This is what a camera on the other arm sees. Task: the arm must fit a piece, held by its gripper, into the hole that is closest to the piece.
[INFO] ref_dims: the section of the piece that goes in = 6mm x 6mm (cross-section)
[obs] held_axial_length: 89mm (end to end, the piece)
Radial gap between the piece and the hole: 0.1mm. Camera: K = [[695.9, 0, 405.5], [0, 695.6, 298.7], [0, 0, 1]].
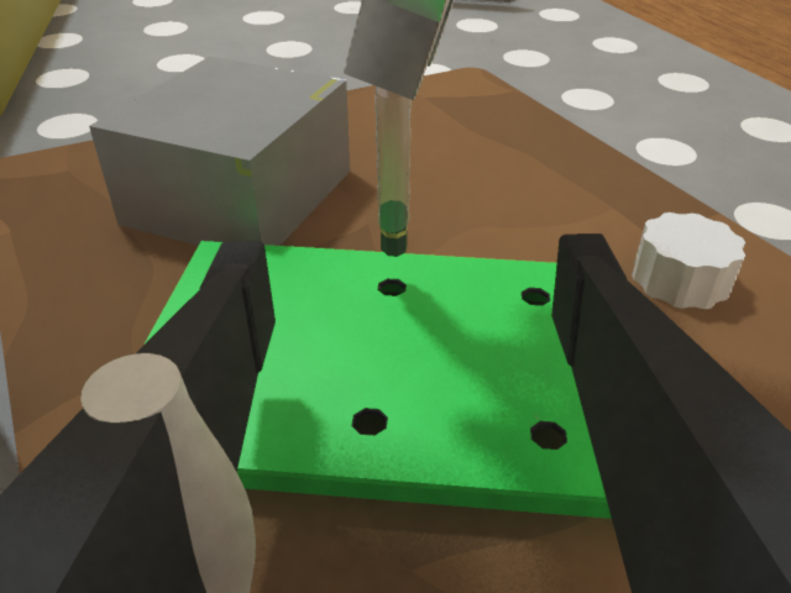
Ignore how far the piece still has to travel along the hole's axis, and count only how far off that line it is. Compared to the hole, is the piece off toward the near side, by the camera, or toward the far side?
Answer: Toward the far side, 3.0 mm.

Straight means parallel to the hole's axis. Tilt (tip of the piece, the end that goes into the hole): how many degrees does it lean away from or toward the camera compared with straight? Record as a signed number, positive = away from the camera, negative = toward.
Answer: 6°
